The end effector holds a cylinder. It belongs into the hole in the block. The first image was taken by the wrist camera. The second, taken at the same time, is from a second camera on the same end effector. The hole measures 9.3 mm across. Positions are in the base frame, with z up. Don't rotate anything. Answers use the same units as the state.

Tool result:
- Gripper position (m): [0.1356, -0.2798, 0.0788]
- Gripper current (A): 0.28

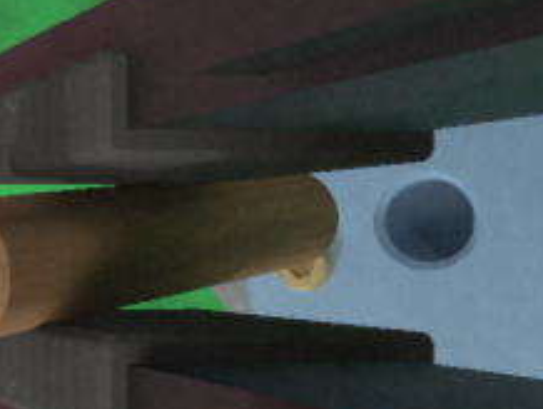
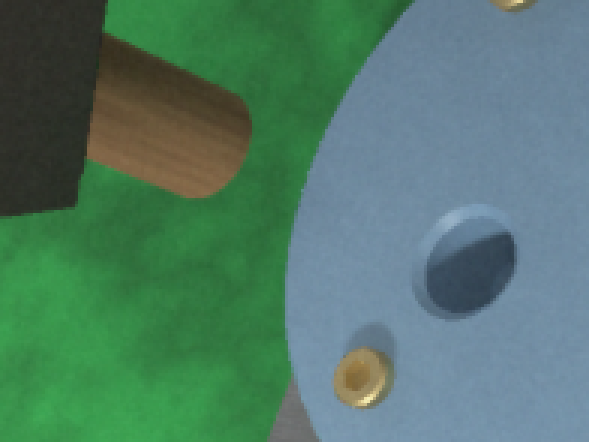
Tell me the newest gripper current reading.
0.28 A
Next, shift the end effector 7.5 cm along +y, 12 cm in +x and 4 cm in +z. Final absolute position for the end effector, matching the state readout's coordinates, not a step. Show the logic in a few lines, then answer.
Now at [0.1356, -0.2798, 0.0788]
Move by [0.1200, 0.0750, 0.0400]
x: 0.1356 + 0.1200 = 0.2556
y: -0.2798 + 0.0750 = -0.2048
z: 0.0788 + 0.0400 = 0.1188
Answer: [0.2556, -0.2048, 0.1188]
